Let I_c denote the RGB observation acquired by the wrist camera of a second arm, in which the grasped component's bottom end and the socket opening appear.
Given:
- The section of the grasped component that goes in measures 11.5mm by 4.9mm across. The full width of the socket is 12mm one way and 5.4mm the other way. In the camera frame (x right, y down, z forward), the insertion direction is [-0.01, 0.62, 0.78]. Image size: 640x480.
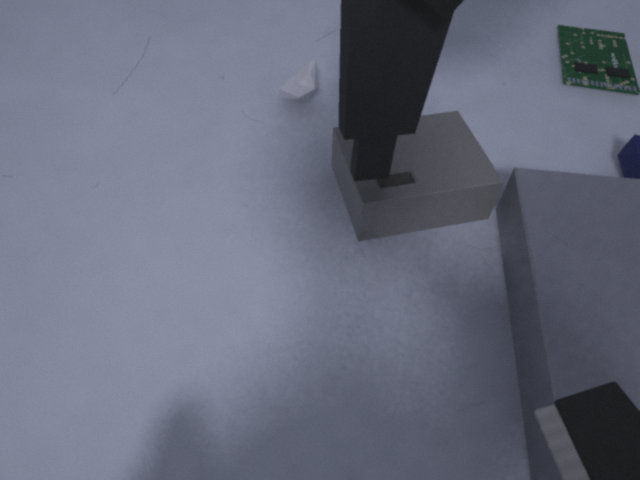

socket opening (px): (395, 178)
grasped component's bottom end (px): (369, 175)
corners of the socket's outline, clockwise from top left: (375, 175), (410, 169), (416, 181), (380, 186)
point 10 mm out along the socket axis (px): (400, 154)
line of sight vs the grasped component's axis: 51.3 degrees
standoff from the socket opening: 3.8 mm
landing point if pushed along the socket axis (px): (368, 183)

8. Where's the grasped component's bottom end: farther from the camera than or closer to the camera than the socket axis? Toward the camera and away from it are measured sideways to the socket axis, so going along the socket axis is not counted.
closer

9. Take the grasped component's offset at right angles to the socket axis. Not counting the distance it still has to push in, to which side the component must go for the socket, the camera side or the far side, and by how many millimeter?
To the far side, 4.2 mm.

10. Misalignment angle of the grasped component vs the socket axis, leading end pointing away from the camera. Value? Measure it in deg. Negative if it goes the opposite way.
-5.0

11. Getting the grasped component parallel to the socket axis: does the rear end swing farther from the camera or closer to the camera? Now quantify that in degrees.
5.0 degrees closer

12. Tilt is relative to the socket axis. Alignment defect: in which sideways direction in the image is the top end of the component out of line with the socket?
Right

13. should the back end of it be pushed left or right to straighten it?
left
